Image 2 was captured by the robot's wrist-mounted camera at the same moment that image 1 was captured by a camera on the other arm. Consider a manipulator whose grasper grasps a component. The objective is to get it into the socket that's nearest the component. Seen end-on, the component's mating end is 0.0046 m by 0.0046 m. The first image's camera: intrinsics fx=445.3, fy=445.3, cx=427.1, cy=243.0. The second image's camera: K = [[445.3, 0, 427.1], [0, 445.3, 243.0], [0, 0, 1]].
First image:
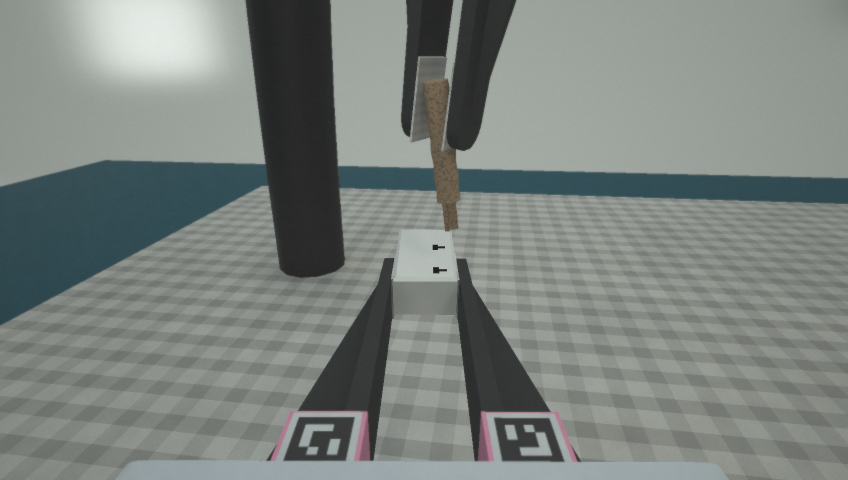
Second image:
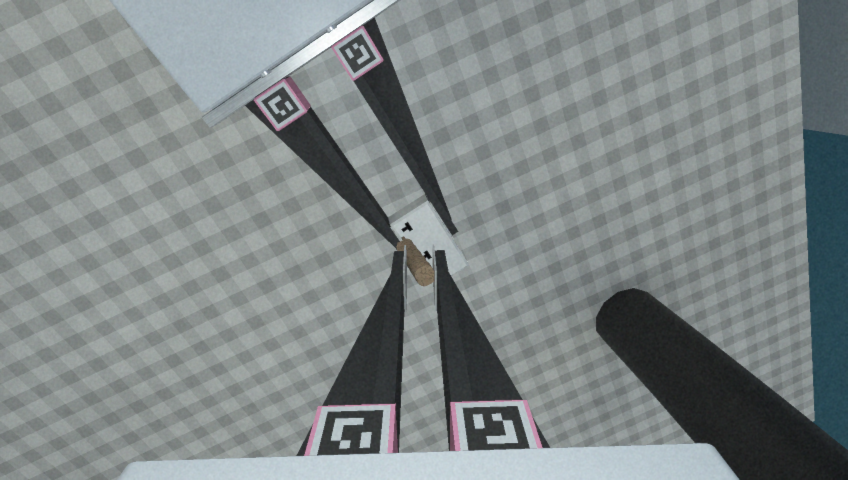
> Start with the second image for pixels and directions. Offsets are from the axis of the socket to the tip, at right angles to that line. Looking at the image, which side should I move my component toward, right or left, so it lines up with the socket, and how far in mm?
Right, 3.9 mm
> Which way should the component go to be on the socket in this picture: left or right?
right
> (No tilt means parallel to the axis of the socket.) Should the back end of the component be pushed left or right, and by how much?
Left, 7°
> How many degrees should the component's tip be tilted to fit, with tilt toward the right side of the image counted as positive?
7°
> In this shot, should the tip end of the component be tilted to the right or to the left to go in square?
It should be tilted to the right.
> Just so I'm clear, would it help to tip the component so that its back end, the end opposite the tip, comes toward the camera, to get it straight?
No
